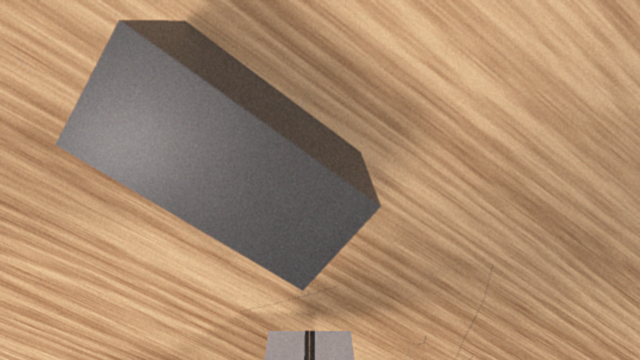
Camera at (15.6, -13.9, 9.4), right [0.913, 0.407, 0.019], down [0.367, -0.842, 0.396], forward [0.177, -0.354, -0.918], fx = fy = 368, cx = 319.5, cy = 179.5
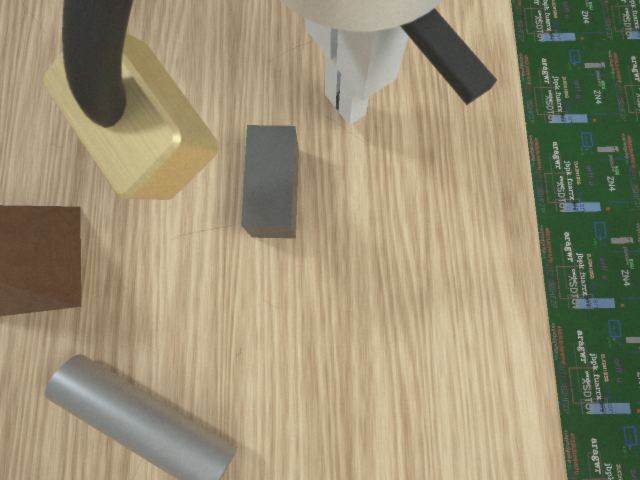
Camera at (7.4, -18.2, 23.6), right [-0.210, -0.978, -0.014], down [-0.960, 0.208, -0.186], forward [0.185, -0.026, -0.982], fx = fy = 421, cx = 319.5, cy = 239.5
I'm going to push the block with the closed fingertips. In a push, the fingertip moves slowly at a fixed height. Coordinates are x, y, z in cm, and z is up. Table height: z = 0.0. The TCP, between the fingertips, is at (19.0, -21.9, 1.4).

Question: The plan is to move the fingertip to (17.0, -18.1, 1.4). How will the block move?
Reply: It slides, and turns counterclockwise by about 10° (seen from above).
